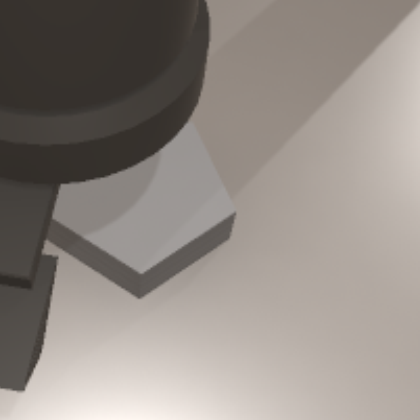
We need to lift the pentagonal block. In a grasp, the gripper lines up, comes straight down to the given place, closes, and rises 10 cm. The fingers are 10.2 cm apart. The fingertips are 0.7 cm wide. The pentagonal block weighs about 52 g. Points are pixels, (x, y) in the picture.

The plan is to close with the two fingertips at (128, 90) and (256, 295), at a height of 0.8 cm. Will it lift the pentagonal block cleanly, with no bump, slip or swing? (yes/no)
yes
